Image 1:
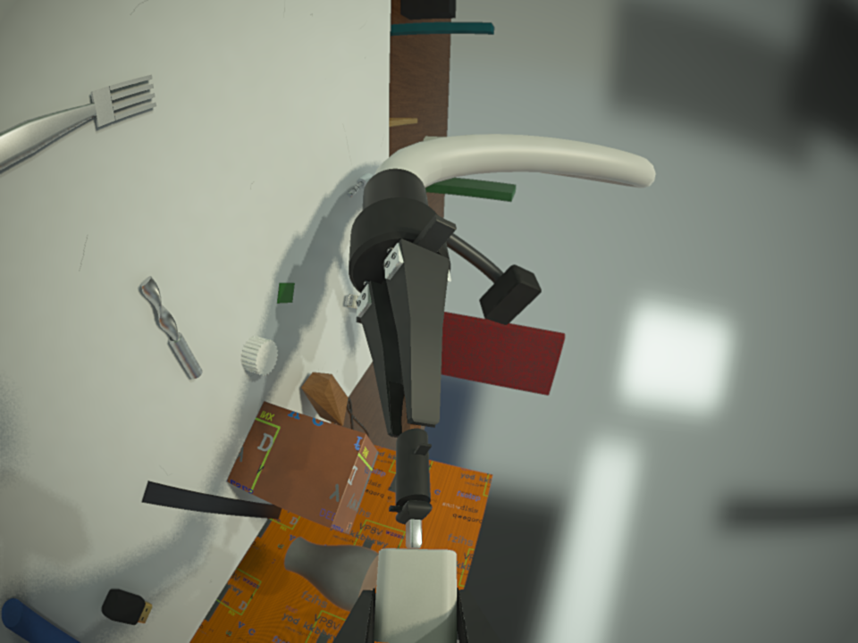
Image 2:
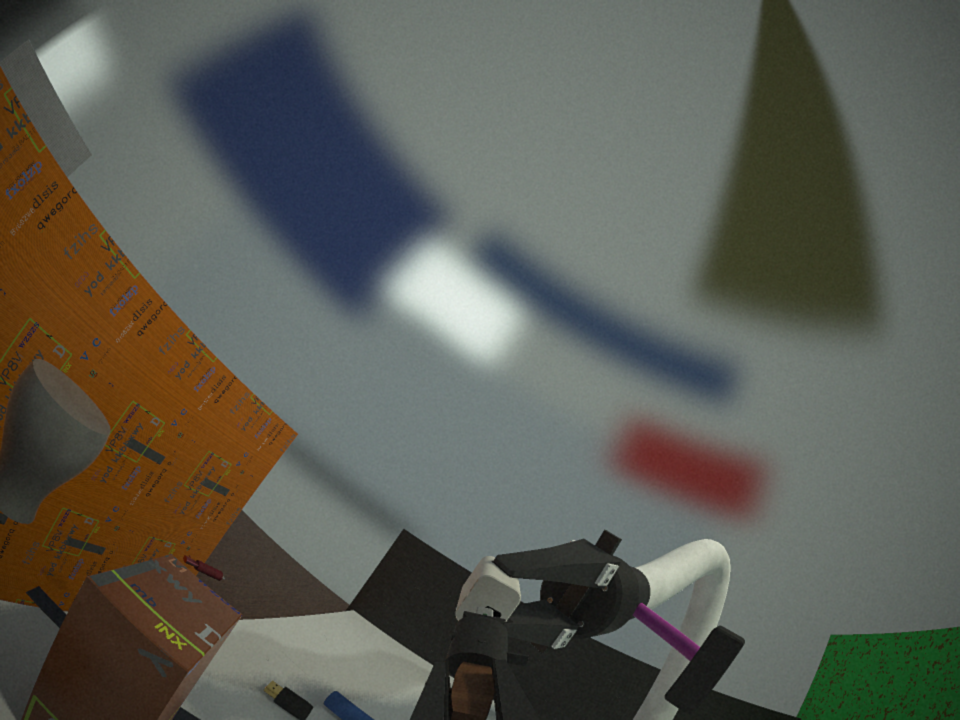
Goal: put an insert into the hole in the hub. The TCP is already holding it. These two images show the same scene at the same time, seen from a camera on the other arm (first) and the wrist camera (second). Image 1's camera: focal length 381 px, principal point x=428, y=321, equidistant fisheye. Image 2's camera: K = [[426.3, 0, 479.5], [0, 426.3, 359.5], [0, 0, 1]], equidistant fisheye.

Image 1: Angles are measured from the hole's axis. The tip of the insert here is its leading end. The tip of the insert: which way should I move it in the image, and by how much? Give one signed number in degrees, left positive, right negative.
3°
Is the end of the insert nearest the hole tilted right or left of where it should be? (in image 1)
right
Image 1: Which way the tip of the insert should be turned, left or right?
It should be turned to the left.
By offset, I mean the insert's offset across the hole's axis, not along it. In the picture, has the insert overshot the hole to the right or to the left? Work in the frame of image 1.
It has overshot to the right.
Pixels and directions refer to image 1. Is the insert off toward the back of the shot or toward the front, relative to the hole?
Toward the back
